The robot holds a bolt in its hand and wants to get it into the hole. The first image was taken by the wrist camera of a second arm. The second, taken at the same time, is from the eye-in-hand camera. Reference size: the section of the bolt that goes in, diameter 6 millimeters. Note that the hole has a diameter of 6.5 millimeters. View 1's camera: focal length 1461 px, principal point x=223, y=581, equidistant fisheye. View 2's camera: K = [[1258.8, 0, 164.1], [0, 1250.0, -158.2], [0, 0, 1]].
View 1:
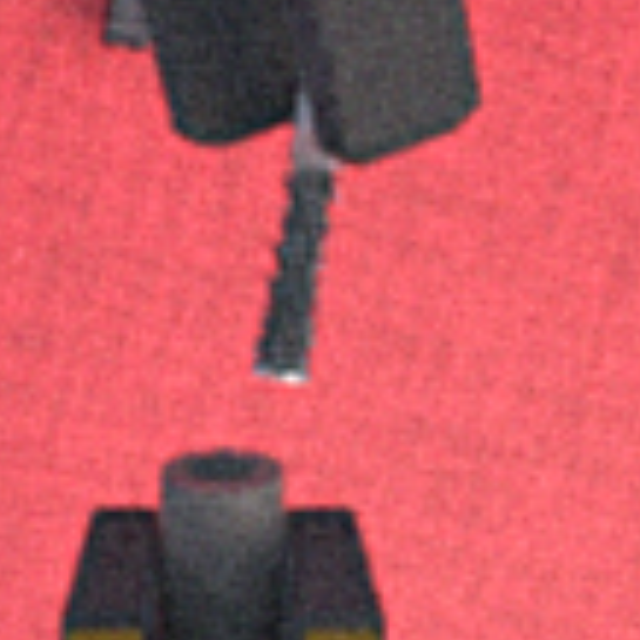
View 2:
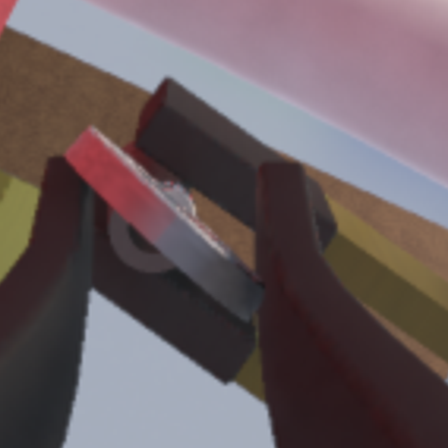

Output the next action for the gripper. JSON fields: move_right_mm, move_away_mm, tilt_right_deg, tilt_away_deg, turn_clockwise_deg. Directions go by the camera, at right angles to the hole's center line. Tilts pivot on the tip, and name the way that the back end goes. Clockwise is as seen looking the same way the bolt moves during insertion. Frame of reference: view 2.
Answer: {"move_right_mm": -2.1, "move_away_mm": 4.9, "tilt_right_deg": 1, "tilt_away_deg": 15, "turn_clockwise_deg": 0}

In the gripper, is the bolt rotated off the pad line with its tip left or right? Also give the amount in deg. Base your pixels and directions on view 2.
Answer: 0 deg
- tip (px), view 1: x=277, y=377
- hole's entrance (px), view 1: x=221, y=469
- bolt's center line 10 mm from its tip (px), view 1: x=297, y=265
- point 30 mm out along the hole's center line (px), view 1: x=217, y=129
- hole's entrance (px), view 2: x=153, y=228
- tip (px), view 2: x=168, y=207
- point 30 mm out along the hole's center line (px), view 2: x=164, y=323
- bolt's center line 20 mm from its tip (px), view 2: x=167, y=215
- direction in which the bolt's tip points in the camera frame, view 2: [0.01, 0.24, 0.97]
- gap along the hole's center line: 8 mm
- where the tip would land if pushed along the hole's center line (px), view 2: x=164, y=187
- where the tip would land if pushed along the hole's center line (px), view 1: x=277, y=461

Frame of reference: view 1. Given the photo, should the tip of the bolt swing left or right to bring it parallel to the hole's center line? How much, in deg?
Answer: 10 deg right

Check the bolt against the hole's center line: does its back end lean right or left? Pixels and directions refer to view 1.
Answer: right
